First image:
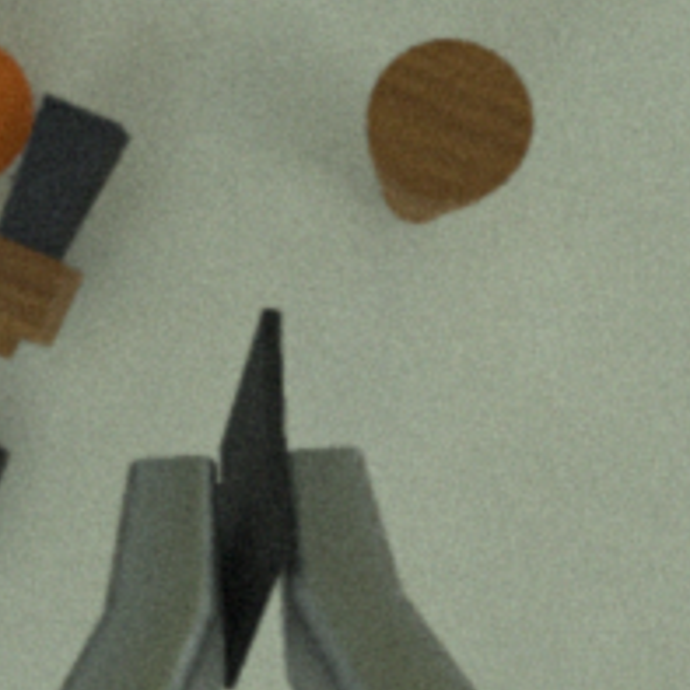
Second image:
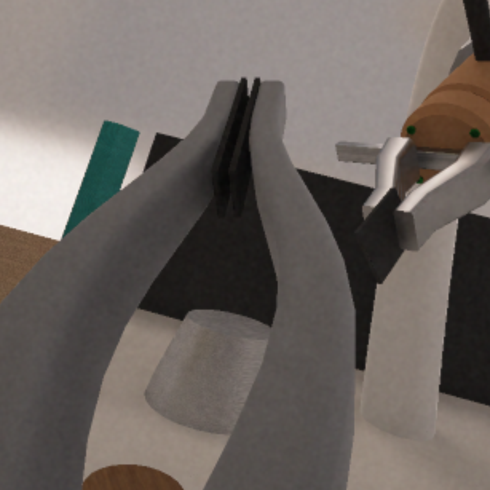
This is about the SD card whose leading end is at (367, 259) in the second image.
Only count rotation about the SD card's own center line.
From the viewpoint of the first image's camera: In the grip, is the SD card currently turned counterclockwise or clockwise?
Clockwise
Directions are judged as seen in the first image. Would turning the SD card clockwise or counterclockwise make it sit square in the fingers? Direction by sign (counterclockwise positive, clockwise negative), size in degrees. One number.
+13
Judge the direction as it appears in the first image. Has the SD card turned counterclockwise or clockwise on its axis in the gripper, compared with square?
Clockwise
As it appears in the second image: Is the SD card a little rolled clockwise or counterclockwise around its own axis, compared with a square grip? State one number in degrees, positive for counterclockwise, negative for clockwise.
+13
